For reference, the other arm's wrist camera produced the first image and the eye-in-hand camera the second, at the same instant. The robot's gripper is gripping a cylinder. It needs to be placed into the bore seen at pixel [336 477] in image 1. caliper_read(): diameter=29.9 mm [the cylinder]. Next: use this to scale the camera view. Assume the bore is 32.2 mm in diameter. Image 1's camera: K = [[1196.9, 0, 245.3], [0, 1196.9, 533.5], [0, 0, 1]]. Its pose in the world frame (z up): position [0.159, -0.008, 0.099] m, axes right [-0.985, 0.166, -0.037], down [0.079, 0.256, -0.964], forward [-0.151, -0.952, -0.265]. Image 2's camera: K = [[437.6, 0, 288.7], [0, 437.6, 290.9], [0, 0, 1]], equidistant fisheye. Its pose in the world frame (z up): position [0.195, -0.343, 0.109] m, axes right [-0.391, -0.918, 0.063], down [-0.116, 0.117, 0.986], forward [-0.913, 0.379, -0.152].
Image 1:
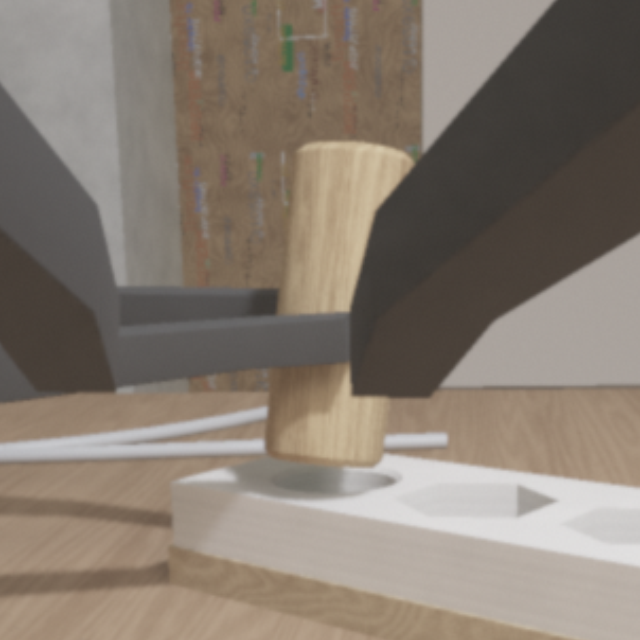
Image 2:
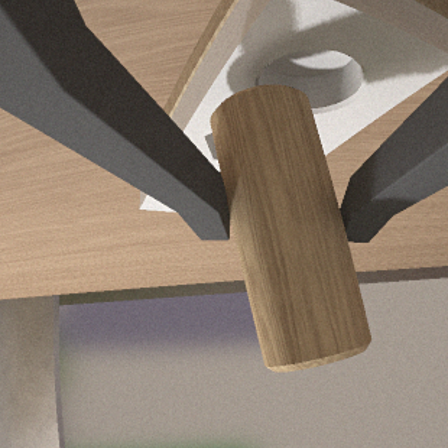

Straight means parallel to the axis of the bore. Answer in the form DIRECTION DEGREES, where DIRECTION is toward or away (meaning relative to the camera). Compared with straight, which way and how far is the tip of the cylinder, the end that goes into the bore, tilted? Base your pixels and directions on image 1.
toward 8.8
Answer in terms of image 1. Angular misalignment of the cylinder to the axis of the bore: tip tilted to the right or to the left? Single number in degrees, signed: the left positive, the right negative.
7.2
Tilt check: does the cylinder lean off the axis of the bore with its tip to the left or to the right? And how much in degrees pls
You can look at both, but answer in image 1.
left, 7.2 degrees
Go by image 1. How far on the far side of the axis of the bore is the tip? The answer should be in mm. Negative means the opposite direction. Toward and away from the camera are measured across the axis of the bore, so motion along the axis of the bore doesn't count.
-16
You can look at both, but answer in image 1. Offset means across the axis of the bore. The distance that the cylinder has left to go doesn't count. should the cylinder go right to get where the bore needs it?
yes
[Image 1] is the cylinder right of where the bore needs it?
no
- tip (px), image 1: [322, 462]
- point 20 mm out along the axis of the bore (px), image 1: [334, 402]
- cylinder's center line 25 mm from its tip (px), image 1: [332, 361]
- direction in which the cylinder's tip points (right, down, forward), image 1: [-0.10, 0.99, 0.12]
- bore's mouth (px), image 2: [312, 85]
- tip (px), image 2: [258, 107]
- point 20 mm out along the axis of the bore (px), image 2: [317, 140]
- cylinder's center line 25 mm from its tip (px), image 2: [277, 183]
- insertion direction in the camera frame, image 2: [-0.06, -0.99, 0.15]
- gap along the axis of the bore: 8 mm
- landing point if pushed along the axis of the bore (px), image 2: [257, 86]
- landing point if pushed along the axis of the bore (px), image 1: [322, 492]
